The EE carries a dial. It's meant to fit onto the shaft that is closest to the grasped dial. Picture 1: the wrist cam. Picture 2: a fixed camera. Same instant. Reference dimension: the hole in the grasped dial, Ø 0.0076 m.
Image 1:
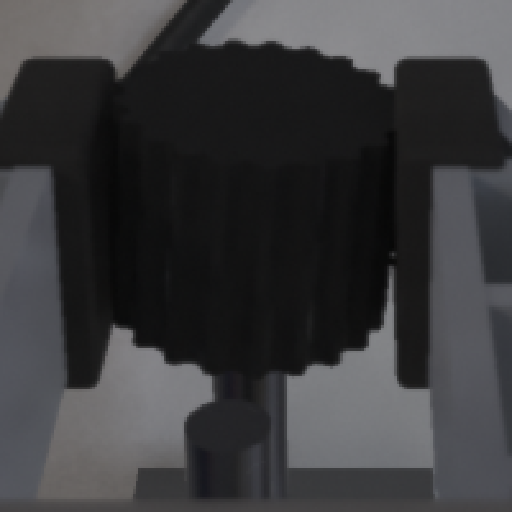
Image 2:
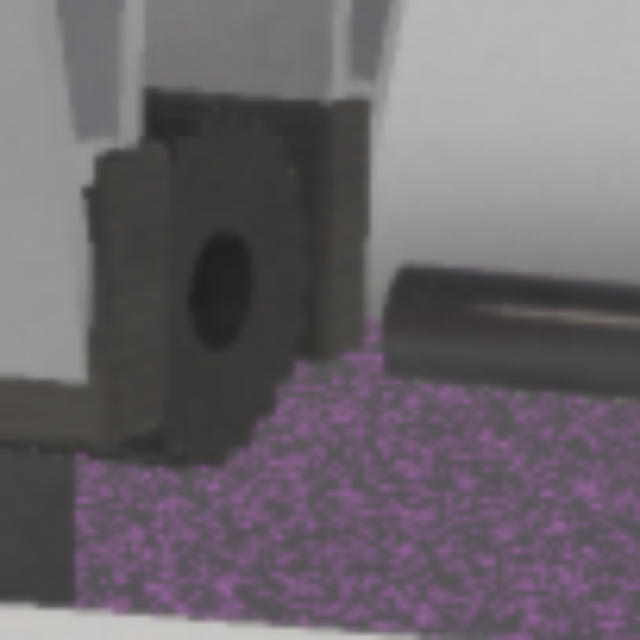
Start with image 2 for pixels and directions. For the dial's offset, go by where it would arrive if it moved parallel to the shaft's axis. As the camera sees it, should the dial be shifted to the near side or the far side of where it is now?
the near side
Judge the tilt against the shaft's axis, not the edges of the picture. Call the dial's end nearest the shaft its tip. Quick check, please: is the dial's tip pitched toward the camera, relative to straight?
Yes
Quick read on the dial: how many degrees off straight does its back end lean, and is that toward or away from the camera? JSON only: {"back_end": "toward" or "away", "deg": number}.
{"back_end": "away", "deg": 5}
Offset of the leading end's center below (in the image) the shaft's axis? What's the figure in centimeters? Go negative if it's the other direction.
-0.10
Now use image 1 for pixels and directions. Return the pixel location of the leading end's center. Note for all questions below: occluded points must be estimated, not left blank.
(246, 297)
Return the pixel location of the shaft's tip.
(228, 425)
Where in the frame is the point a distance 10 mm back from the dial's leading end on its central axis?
(254, 187)
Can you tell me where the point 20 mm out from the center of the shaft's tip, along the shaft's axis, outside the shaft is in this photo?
(221, 212)
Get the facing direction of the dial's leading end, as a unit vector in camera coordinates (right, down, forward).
[-0.09, 0.93, 0.36]
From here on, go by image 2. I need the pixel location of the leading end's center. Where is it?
(221, 290)
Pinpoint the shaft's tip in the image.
(404, 322)
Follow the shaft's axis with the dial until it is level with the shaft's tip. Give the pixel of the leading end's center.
(417, 307)
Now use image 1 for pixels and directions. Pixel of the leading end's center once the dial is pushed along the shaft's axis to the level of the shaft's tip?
(250, 429)
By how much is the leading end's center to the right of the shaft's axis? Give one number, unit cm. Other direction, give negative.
+0.18
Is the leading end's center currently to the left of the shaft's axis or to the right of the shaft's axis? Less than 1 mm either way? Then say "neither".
Right
